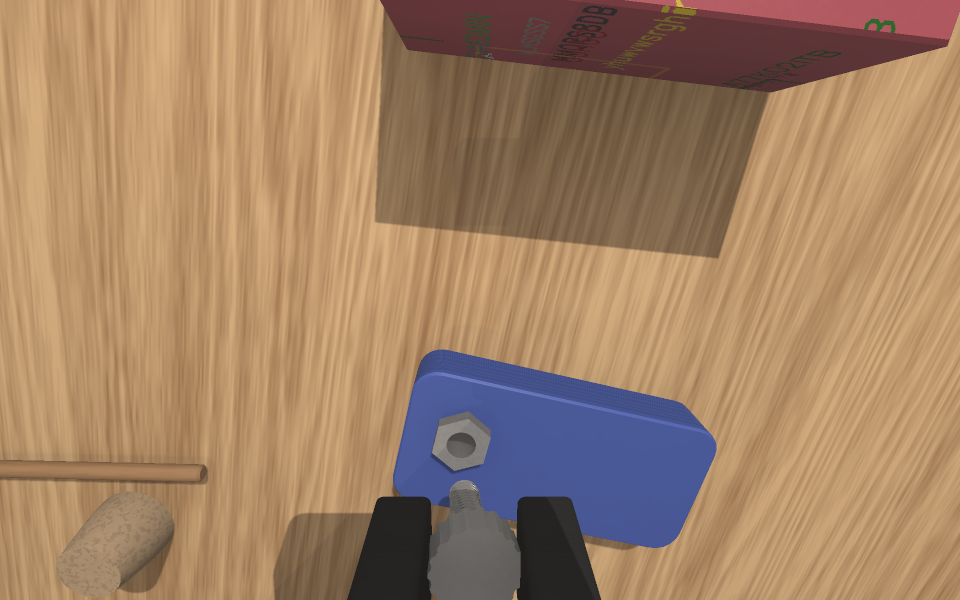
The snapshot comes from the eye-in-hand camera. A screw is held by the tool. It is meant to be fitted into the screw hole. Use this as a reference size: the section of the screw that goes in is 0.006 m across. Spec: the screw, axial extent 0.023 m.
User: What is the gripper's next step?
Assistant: Tilt the screw's rear end 6° left and 10° away from the camera, pivoting on its tip. Move the screw 0.10 cm left and 0.07 cm toward the camera. Then guide it straight in.
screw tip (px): (463, 493)
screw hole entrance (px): (461, 445)
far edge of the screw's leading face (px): (463, 507)
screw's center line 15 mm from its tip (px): (471, 540)
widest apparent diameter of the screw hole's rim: 29 px
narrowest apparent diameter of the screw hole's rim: 25 px
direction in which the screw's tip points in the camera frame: [-0.10, -0.11, 0.99]
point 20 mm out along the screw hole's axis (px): (458, 507)
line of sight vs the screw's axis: 29°
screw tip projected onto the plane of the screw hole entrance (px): (465, 448)
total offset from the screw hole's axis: 0.12 cm
